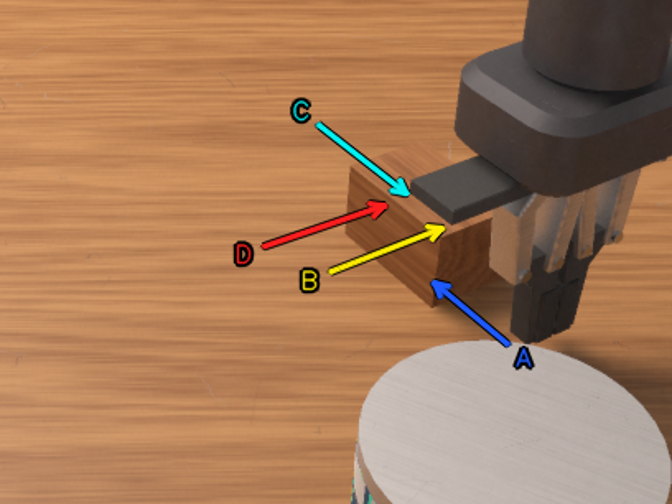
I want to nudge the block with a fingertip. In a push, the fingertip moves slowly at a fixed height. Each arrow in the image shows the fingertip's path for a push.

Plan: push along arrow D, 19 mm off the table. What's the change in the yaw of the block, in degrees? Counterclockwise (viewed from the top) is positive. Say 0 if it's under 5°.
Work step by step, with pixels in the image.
The push goes from [264, 246] to [384, 205].
In the image, it goes mostly right.
The center of mass is at [427, 221].
The push's line passes above the center of mass.
Pushing right, above the center of mass, turns it clockwise.
Answer: -26
